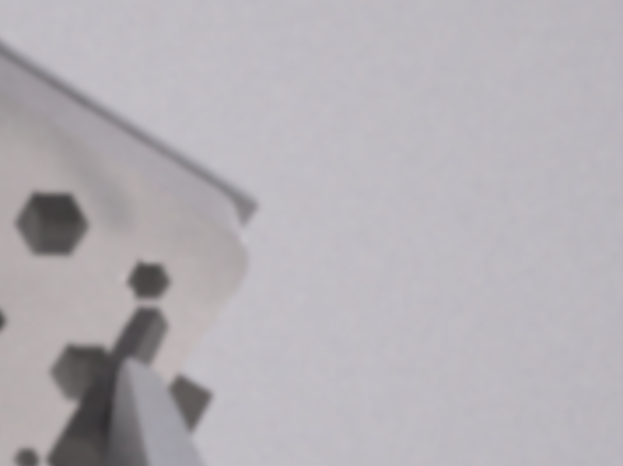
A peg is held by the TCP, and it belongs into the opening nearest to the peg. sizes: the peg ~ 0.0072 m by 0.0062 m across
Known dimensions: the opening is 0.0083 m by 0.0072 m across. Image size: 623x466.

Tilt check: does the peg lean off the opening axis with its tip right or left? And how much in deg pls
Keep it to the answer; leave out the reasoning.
right, 10 deg
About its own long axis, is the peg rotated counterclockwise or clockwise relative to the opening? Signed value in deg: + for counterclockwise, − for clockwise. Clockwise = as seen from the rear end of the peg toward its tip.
0
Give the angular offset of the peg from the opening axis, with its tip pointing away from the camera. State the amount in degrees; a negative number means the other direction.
5
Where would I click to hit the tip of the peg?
[148, 324]
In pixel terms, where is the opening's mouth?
[147, 281]
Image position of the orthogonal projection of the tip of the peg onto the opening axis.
[147, 324]
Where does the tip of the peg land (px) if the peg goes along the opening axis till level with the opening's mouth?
[147, 280]
